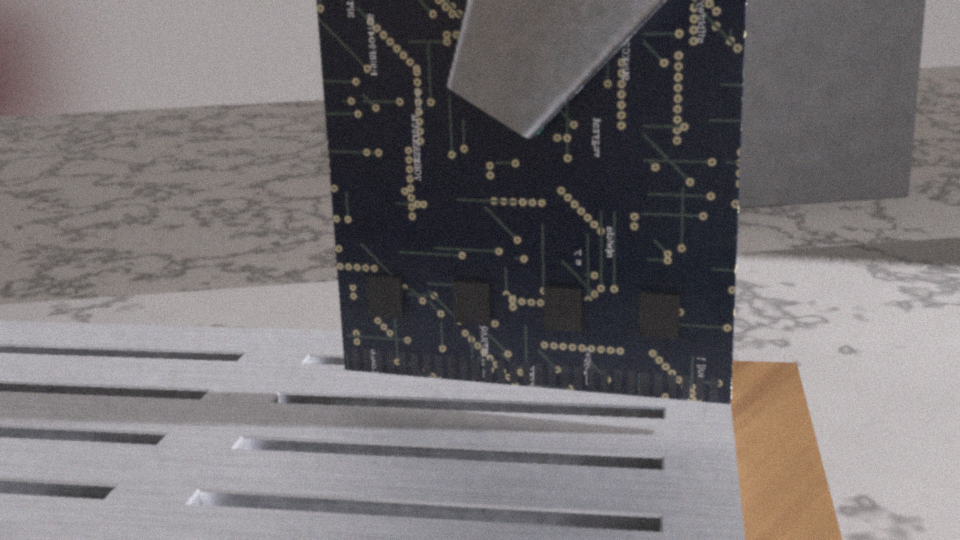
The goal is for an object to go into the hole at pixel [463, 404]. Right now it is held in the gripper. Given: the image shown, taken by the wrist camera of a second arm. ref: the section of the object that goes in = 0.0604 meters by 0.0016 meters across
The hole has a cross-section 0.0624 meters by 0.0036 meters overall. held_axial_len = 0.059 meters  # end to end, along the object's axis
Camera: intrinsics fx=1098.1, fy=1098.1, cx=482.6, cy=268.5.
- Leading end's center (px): x=529, y=384
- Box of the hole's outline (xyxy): [271, 392, 663, 417]
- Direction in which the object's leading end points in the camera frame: [0.03, 0.95, 0.30]
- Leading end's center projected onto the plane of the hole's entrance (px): x=529, y=414

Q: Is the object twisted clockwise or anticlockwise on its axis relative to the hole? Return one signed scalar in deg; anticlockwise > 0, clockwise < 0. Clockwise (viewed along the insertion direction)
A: -7

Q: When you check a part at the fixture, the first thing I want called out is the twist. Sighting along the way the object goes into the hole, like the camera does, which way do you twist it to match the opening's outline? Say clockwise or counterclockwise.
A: counterclockwise

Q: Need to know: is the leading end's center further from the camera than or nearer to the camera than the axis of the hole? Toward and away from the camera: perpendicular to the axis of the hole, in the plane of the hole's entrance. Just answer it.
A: Nearer

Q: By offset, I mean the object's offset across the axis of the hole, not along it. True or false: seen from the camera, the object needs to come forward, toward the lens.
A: False

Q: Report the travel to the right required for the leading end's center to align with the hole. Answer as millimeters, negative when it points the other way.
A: -10.3

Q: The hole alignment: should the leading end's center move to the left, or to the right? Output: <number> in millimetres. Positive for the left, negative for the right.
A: 10.3

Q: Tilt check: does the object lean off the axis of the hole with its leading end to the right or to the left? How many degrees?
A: 0 degrees
